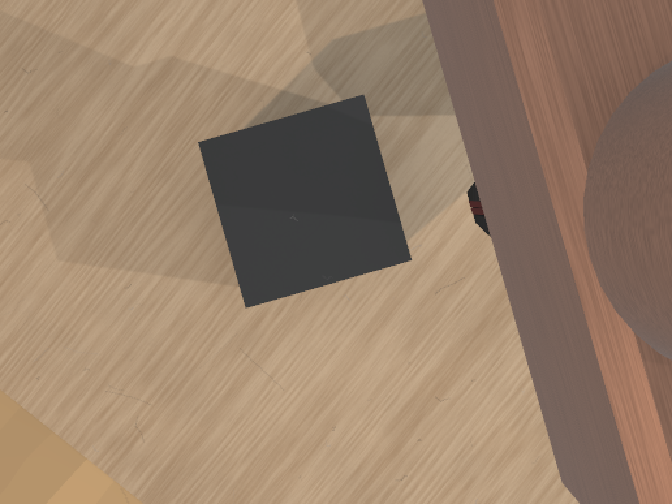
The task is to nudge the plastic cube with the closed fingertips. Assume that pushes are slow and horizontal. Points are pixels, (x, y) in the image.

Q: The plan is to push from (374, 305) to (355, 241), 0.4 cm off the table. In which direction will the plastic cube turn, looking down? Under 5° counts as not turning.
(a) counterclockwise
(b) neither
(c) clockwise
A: a
